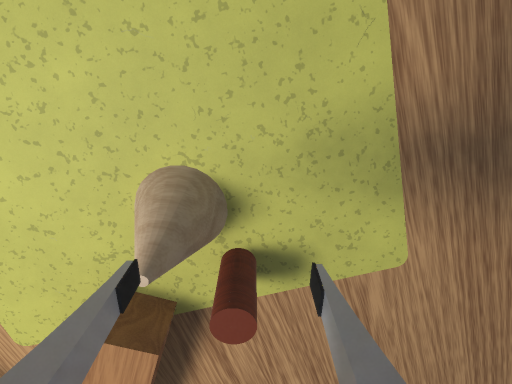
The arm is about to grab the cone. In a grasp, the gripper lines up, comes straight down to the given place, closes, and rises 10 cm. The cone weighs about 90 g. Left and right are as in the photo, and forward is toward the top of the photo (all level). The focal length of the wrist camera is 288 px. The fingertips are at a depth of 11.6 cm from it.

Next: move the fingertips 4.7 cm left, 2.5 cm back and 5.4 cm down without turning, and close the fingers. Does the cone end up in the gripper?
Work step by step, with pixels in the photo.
Open fingertips: [100, 250] and [214, 252]
Their height above the table: 6.6 cm
Way in: clear.
The fingers overlap it by 2.5 cm from their tips.
Width at the pads: 2.5 cm
Once gripped, the pads press on it about 20° from head-on.
Weight: about 90 g
Center of mass: [173, 223], 0.3 cm horizontally from the middle of where it's gripped
The pads can hold that.
Answer: Yes.

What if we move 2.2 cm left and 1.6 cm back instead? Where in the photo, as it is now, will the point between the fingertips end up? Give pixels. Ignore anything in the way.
[174, 302]

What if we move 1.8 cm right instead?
[269, 271]

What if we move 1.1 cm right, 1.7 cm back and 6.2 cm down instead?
[253, 232]

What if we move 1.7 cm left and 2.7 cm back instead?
[189, 323]

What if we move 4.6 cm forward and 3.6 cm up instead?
[202, 205]

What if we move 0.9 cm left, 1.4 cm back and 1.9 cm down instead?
[210, 272]

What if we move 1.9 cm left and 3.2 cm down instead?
[194, 232]

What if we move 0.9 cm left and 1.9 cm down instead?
[209, 246]
